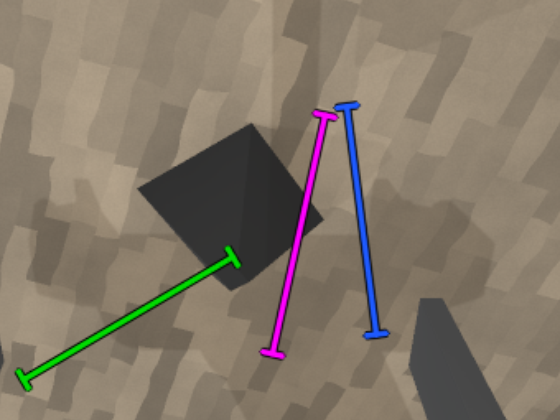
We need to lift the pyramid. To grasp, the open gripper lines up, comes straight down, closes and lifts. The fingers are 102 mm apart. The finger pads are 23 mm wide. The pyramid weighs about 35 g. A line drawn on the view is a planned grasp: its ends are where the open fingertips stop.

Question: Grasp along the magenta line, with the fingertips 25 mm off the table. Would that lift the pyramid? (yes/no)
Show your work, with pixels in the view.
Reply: Open fingertips: (272, 353) and (325, 115)
Way in: clear.
The fingers overlap it by 6 mm from their tips.
They meet a corner or a slope.
That's too steep for friction to hold.
Answer: no
